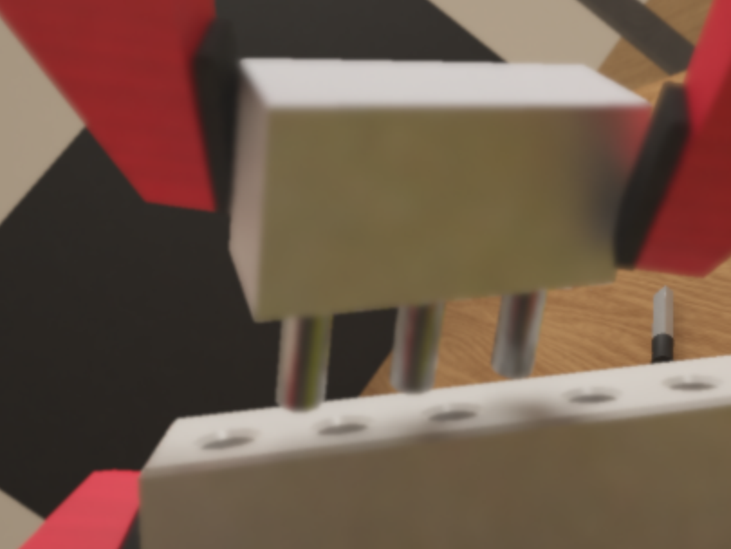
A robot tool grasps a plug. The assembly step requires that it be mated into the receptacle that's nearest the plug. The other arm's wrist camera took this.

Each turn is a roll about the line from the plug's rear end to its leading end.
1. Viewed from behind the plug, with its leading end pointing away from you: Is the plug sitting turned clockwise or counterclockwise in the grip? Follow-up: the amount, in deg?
26° counterclockwise
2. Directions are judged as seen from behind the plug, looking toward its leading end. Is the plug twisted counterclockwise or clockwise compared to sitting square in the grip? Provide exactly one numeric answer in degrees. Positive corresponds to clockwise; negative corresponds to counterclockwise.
-26
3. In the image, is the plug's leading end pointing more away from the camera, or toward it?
Away
